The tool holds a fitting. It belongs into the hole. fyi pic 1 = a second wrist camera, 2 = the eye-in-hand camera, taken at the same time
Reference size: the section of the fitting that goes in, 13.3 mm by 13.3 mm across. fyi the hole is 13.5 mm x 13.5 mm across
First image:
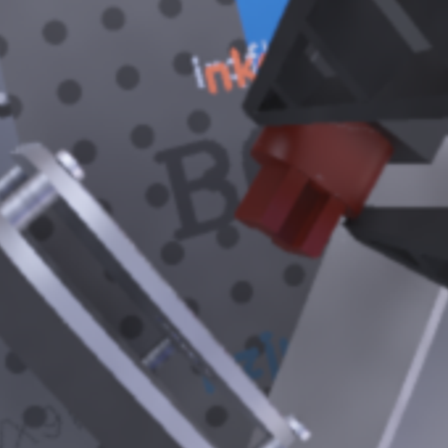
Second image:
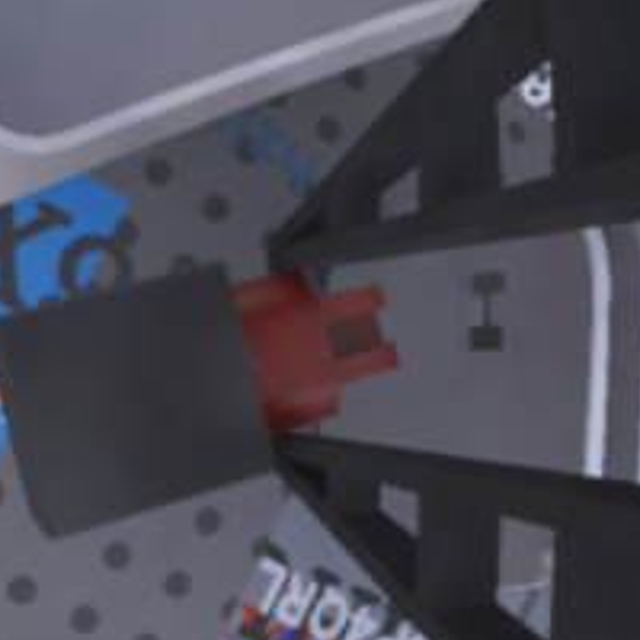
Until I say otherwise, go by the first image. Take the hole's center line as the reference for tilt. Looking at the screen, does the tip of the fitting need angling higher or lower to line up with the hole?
Higher

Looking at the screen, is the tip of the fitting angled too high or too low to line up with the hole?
Too low

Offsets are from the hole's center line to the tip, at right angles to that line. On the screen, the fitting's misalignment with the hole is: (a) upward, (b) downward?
(a) upward

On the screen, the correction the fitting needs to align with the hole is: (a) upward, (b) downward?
(b) downward

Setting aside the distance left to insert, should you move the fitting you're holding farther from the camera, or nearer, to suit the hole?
Farther
